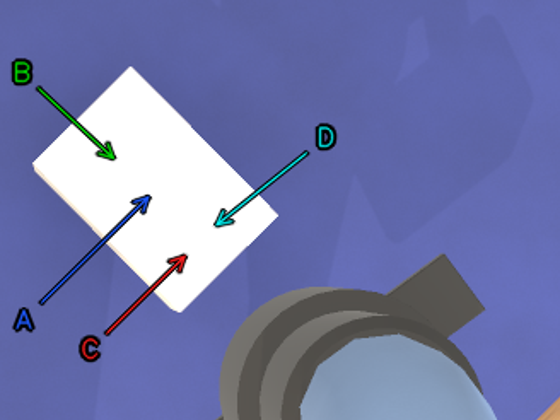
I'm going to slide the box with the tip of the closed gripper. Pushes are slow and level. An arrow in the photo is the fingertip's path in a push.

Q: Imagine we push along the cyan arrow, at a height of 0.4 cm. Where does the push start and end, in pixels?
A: From (306, 153) to (217, 224)

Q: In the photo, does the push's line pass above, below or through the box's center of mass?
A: Below it

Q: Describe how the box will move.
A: It slides, and turns clockwise by about 30° (seen from above).
